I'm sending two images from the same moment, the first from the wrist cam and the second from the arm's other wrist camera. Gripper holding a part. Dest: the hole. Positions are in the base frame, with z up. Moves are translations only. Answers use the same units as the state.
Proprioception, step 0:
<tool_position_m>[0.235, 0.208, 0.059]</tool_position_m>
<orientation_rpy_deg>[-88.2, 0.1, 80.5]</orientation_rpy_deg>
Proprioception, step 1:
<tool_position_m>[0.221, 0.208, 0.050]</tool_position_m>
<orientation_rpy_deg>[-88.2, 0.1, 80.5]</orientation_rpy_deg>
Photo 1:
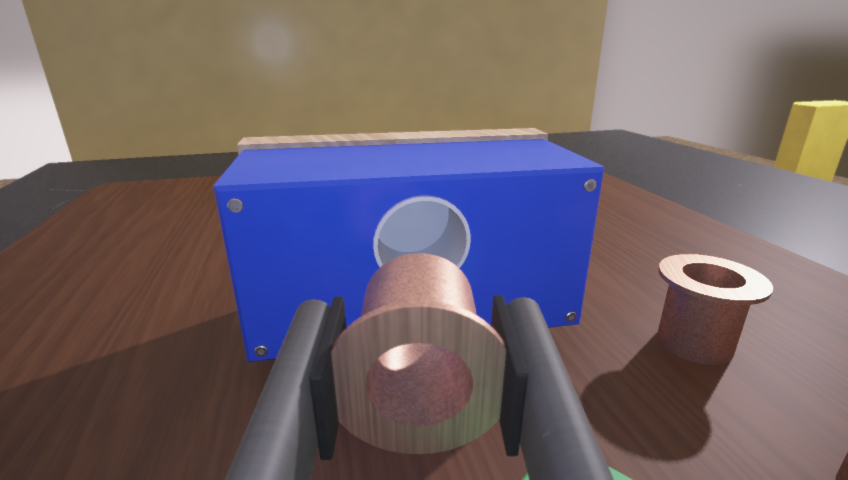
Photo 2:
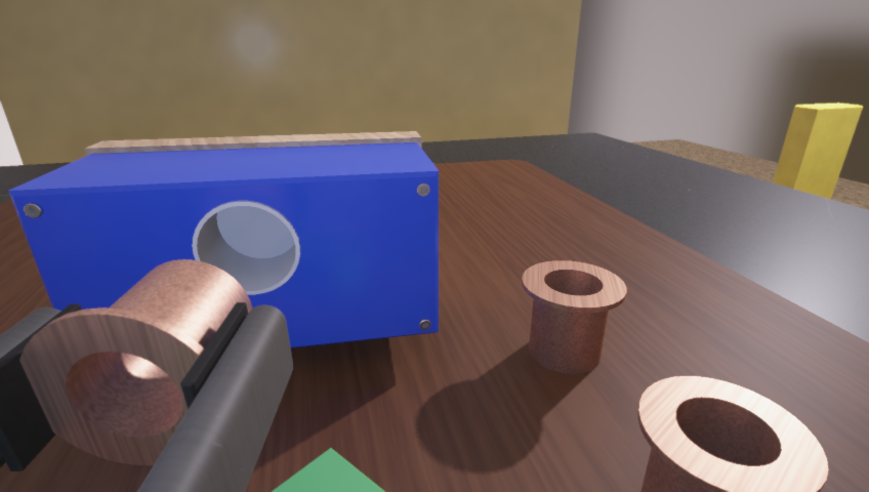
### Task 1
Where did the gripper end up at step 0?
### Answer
[0.235, 0.208, 0.059]
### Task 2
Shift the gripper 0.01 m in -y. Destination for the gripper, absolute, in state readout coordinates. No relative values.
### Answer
[0.221, 0.198, 0.050]
